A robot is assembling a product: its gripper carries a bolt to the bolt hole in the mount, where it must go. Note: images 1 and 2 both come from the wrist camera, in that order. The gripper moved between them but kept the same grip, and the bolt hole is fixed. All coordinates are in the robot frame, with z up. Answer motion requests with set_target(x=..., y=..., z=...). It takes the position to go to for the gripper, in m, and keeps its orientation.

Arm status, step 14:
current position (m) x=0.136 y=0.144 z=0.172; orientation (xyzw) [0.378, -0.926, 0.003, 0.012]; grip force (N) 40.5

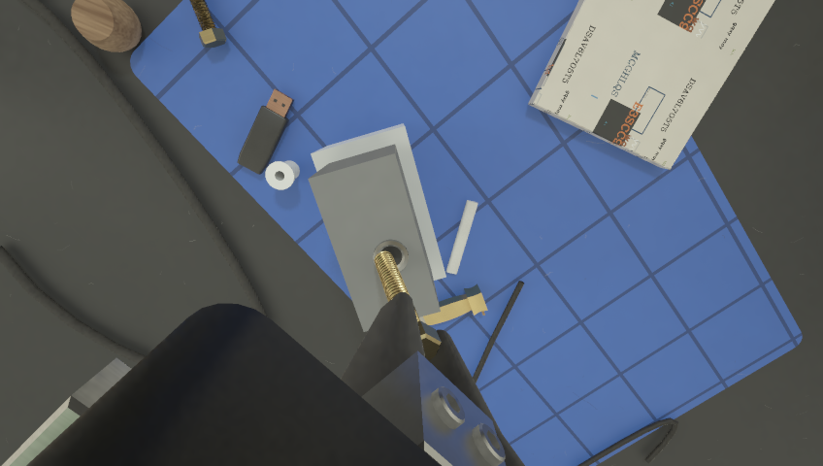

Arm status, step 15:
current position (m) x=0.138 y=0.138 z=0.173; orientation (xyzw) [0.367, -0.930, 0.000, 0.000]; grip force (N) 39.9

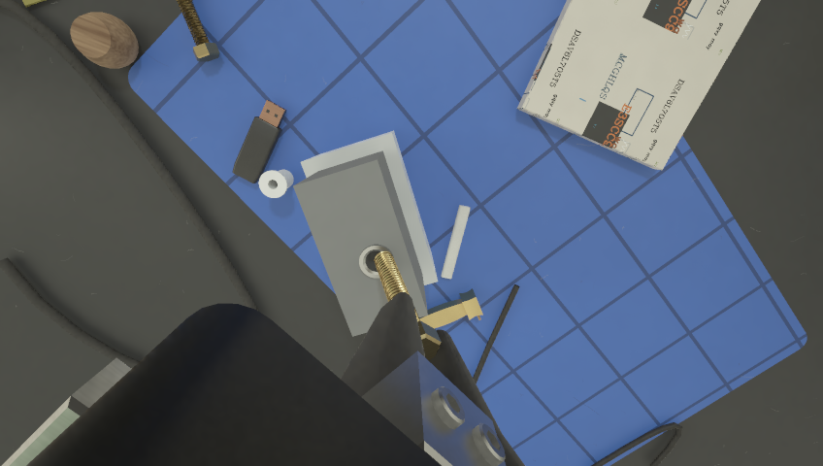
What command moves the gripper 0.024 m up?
set_target(x=0.138, y=0.138, z=0.197)
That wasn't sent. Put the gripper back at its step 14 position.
set_target(x=0.136, y=0.144, z=0.172)
